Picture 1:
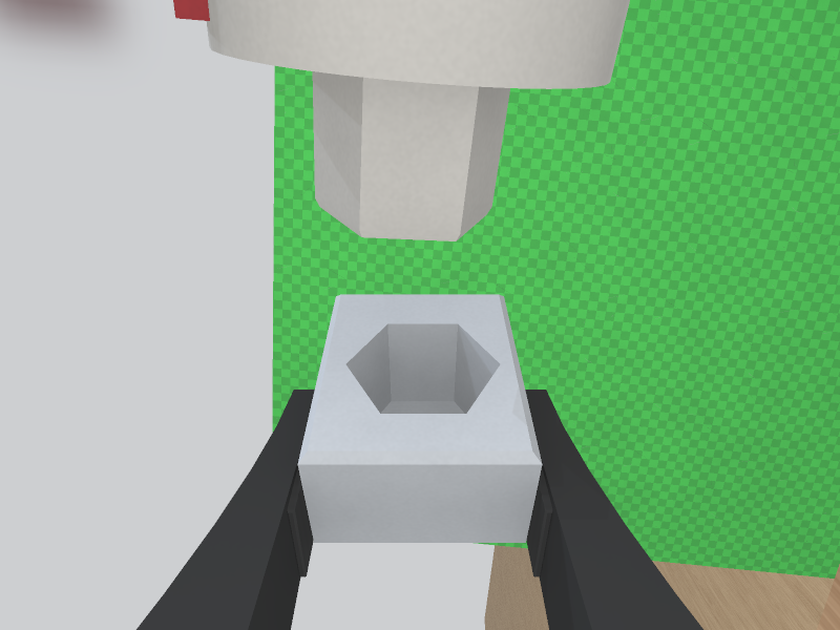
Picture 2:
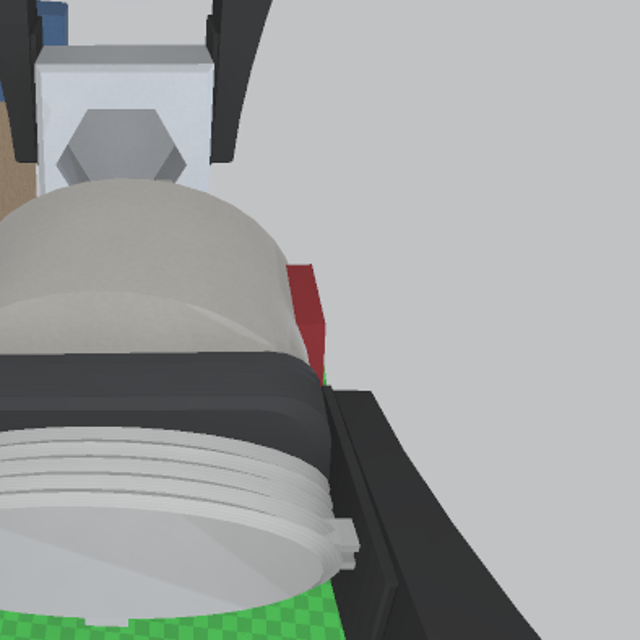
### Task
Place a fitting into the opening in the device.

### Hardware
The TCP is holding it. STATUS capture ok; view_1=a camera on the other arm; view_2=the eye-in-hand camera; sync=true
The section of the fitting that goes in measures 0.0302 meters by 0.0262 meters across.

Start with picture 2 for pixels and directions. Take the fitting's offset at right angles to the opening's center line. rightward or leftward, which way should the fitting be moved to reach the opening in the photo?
leftward
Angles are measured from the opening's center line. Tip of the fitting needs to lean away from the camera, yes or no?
Yes
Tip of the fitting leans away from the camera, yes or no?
No
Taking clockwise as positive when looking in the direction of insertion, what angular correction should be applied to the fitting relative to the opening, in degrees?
5°
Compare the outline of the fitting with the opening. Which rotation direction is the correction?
Clockwise
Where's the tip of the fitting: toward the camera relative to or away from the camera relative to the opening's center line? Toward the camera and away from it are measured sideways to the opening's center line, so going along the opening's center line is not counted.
Away
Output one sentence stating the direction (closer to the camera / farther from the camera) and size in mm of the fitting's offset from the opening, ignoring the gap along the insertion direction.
The fitting is 5.3 mm farther from the camera.
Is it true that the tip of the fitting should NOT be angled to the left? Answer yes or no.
no
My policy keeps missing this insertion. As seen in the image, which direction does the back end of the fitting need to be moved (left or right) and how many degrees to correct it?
Right, 5 degrees
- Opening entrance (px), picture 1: [423, 364]
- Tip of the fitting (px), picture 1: [404, 210]
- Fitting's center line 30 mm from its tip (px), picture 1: [418, 10]
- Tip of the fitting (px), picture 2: [136, 237]
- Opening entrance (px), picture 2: [121, 165]
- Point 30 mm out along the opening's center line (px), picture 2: [120, 212]
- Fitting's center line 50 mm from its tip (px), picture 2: [113, 398]
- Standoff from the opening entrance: 30.3 mm
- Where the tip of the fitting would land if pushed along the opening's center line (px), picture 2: [135, 186]
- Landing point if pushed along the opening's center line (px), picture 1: [407, 347]
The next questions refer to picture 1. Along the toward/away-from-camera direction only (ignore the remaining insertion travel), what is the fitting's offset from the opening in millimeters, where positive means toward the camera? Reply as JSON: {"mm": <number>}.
{"mm": -5.3}
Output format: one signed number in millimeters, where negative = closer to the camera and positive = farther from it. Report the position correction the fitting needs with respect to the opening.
-5.3
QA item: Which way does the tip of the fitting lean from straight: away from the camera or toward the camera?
The tip leans 5° toward the camera.
